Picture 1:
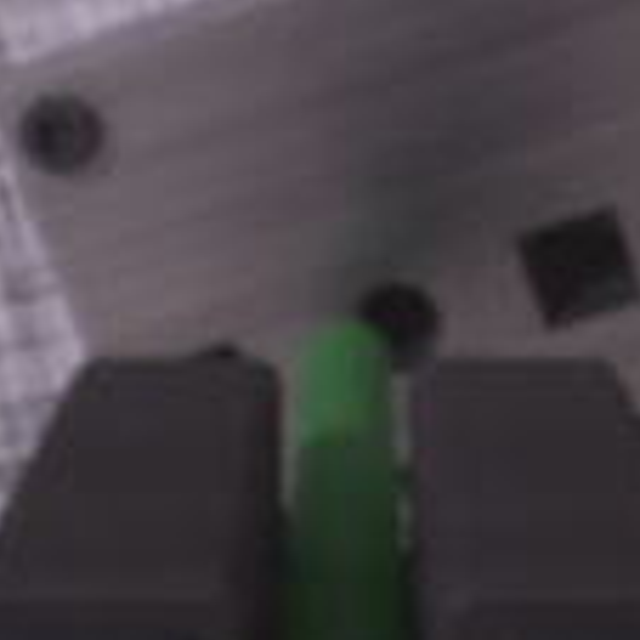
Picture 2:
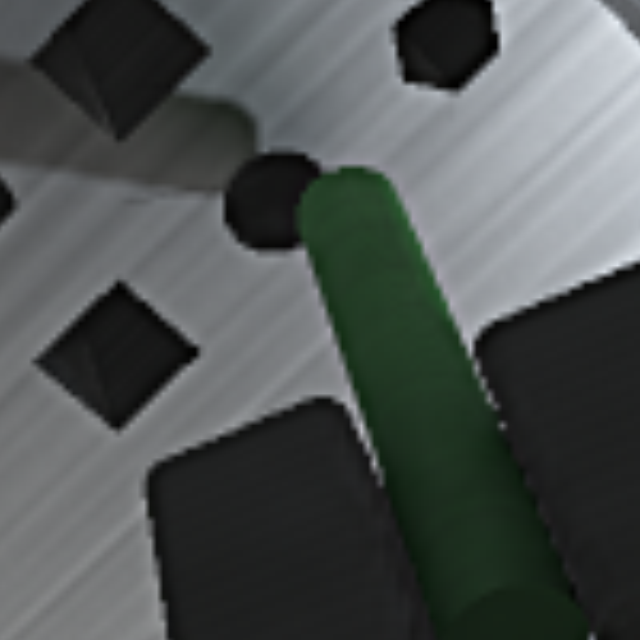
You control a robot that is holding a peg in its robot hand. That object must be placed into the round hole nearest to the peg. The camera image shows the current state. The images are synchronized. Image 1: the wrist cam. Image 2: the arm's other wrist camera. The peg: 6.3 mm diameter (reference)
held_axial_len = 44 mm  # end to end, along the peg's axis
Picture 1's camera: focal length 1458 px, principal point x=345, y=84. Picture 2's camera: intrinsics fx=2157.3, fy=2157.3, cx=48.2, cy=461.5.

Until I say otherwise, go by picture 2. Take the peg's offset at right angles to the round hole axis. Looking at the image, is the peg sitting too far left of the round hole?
No
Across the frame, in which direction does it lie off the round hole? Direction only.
right
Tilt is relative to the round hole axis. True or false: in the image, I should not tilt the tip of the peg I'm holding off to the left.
False
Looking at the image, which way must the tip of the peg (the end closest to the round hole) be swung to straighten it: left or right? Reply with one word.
left
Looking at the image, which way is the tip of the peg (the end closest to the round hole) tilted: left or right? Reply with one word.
right
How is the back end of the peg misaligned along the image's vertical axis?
Tilted down
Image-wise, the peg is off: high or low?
High
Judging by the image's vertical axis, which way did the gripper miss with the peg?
Up
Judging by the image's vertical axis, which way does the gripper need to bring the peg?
Down
